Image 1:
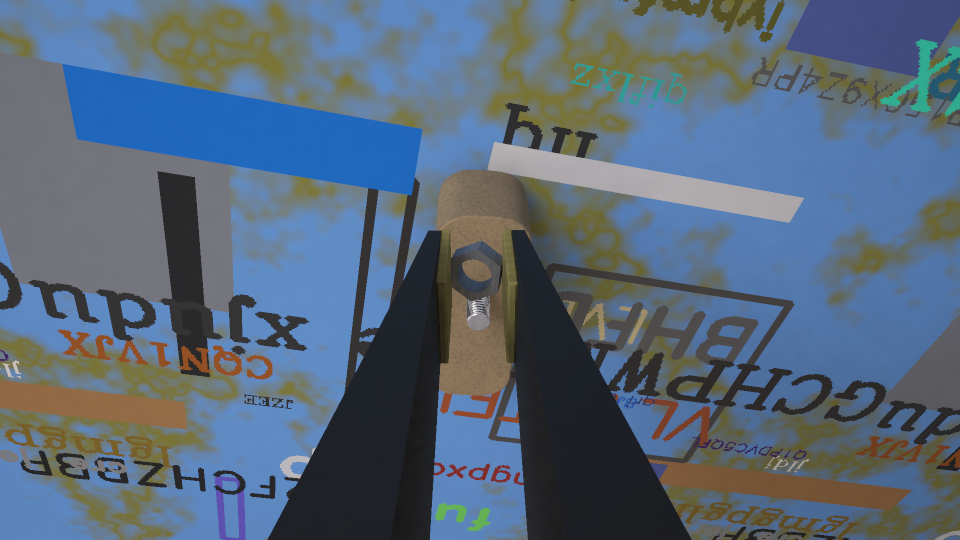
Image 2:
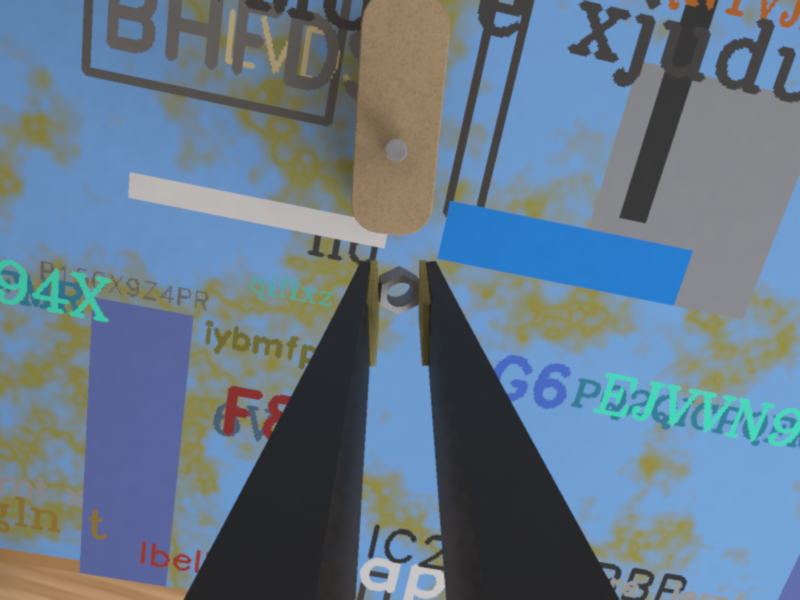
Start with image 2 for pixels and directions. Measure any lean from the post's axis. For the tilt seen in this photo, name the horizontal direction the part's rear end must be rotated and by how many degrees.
Left, 10.7°

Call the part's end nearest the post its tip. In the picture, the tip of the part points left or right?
left

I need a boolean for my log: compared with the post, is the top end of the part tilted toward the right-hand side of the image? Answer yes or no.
yes

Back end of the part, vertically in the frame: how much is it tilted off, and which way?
15.4°, down

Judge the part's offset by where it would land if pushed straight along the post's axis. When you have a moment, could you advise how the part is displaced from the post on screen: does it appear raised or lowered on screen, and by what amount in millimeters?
Lowered, 32.4 mm

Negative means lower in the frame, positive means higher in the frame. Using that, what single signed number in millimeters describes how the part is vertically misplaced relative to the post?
-32.4 mm
